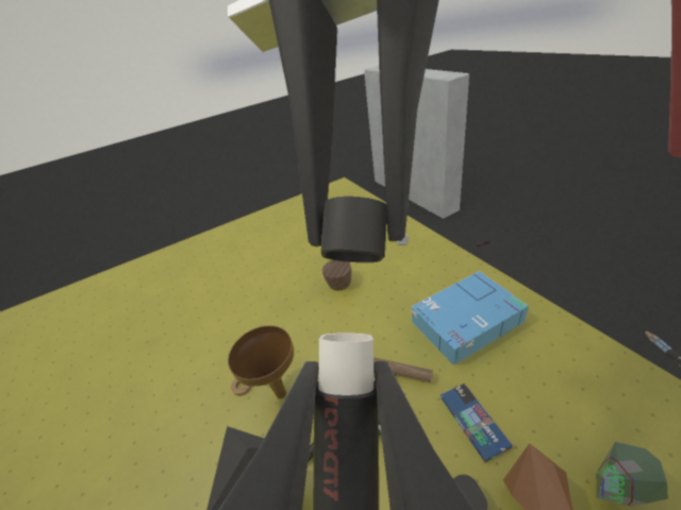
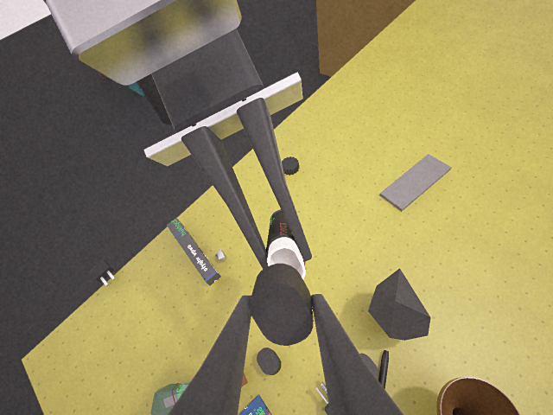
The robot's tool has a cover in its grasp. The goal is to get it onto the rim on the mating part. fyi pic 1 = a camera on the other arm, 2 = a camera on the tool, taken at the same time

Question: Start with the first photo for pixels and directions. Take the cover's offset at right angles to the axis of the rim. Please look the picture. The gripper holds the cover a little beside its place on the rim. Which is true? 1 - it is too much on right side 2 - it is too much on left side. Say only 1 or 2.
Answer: 1
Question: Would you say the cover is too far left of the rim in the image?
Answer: No
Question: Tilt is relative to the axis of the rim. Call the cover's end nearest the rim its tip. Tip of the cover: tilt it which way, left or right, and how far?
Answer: 4° to the right
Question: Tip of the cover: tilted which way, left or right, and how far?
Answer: 4° to the left
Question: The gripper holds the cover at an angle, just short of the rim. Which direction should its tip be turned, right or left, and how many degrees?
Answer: Right, 4 degrees
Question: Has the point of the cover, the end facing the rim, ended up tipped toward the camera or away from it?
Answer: Toward the camera
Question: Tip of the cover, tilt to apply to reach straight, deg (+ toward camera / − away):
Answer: -2°
